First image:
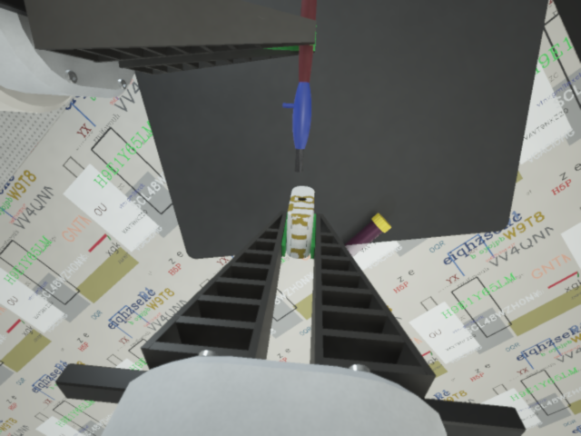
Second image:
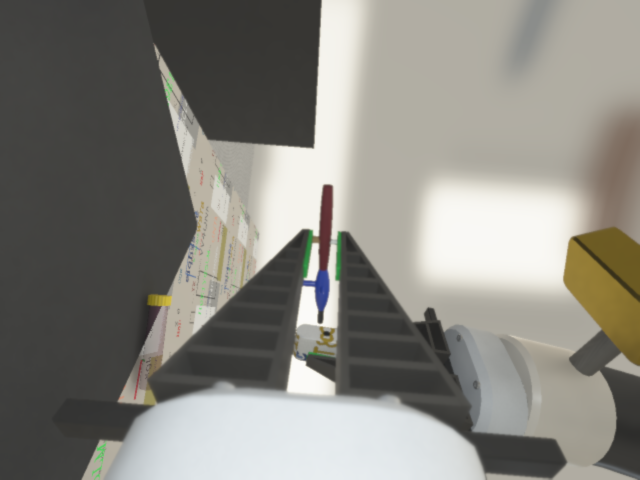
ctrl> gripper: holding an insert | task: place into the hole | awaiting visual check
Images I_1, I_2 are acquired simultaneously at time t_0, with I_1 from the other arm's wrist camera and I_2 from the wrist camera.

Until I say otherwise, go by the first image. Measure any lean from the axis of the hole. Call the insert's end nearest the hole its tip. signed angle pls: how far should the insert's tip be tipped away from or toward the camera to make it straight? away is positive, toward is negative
+7°

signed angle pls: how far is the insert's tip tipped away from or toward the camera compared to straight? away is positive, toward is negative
-7°

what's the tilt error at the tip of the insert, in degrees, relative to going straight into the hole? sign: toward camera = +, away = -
+7°

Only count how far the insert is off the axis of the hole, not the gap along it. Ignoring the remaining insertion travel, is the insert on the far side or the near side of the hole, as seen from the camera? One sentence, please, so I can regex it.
It is on the far side.

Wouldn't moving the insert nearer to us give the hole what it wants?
Yes

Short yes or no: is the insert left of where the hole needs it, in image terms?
Yes

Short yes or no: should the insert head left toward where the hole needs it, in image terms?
No
